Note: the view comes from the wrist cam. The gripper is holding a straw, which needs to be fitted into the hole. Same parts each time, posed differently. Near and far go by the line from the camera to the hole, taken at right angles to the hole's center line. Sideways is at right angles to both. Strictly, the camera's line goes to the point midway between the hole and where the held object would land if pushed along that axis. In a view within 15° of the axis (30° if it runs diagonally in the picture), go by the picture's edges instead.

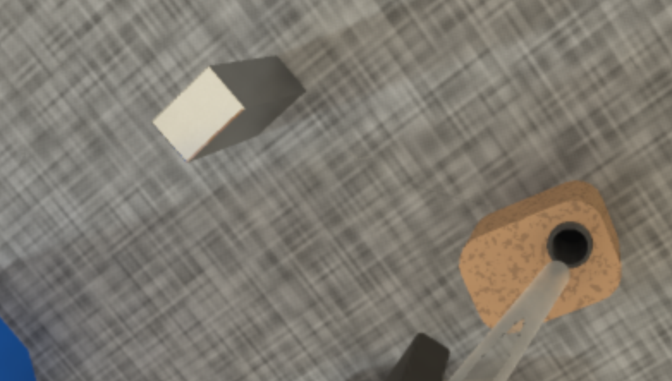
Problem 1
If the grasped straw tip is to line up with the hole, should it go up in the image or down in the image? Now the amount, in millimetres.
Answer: up, 6 mm
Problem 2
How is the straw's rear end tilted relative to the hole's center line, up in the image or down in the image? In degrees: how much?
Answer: up, 6°
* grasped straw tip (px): (556,274)
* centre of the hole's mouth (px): (569,246)
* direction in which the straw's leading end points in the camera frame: [0.20, -0.23, 0.95]

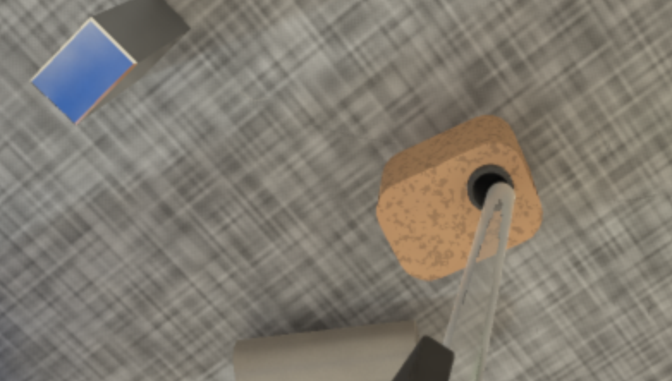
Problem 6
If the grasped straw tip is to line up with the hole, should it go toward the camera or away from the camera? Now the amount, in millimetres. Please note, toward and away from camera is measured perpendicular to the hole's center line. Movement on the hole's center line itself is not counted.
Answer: 0 mm
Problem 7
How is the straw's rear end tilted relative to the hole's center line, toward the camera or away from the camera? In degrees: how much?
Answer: toward, 5°
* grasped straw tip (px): (501,196)
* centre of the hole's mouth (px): (490,190)
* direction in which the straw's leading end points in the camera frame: [0.09, -0.39, 0.92]

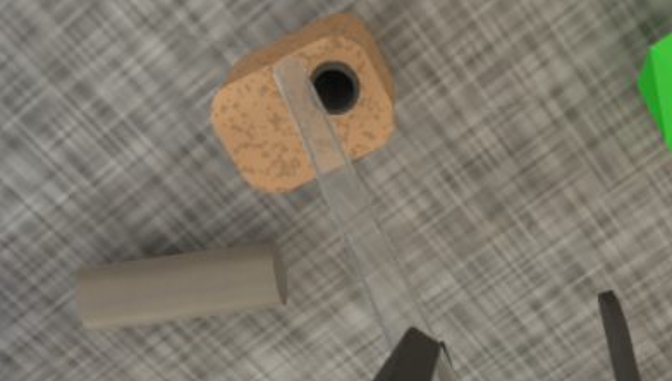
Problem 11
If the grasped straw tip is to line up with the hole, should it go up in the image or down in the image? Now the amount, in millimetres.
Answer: down, 6 mm
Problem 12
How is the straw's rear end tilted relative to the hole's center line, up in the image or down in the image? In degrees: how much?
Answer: down, 9°
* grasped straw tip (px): (289,72)
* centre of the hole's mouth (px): (333,90)
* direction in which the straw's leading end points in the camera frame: [-0.31, -0.59, 0.74]

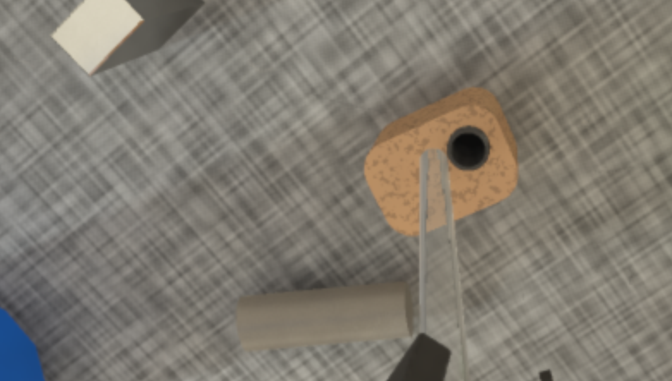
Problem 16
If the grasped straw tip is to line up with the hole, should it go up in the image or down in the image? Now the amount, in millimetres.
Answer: down, 4 mm
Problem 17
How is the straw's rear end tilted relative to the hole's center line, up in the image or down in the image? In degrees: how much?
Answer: down, 2°
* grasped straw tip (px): (433,162)
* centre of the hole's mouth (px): (468,150)
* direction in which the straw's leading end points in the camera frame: [-0.05, -0.45, 0.89]

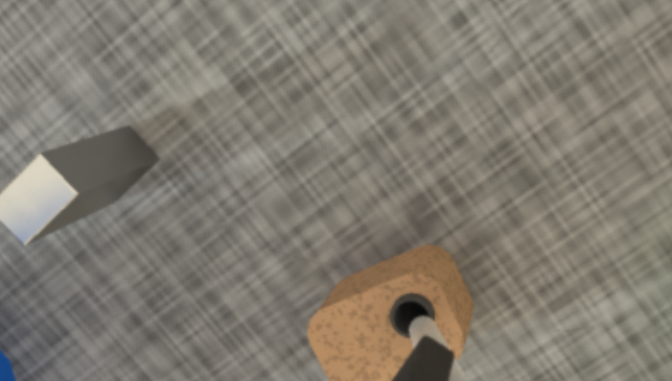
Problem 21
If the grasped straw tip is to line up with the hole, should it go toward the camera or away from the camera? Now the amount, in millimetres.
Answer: away, 3 mm
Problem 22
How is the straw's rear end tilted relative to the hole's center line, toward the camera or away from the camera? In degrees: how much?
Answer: toward, 17°
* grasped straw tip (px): (423,329)
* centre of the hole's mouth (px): (411,318)
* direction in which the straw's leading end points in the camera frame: [-0.08, -0.10, 0.99]
